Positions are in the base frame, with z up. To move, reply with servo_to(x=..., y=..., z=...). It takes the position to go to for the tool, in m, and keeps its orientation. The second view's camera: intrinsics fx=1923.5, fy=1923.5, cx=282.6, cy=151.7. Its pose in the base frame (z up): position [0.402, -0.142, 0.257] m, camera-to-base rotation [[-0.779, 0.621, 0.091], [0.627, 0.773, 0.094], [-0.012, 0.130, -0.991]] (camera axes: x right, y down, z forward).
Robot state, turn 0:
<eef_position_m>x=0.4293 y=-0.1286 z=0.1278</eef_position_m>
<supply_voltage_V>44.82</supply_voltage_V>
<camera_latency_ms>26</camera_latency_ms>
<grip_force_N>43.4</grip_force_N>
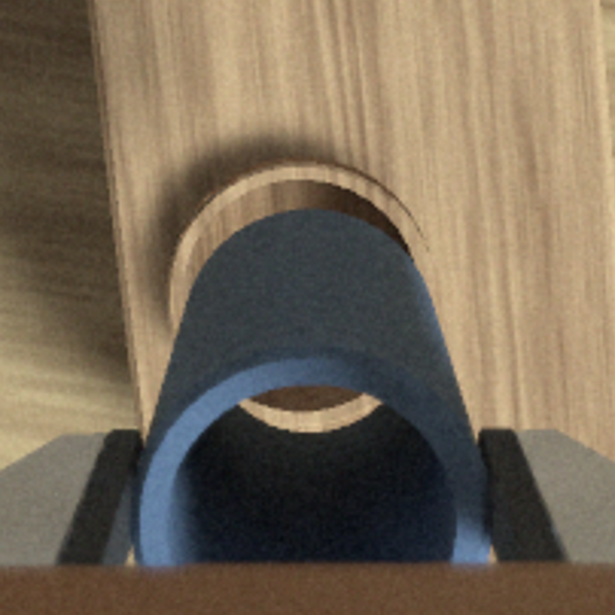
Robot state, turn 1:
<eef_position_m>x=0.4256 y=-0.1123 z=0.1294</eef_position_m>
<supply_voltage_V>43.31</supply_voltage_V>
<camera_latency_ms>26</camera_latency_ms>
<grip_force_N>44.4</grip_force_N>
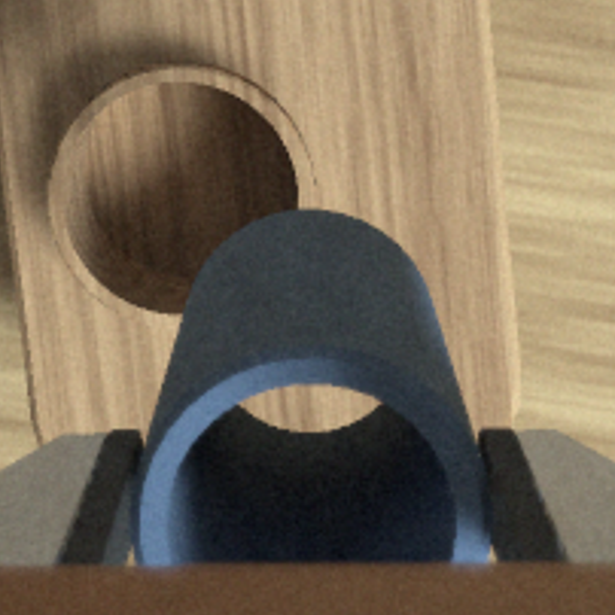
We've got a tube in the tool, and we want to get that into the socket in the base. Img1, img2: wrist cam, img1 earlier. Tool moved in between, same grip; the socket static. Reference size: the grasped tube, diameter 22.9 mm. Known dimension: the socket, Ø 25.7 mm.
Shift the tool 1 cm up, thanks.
servo_to(x=0.4256, y=-0.1123, z=0.1394)
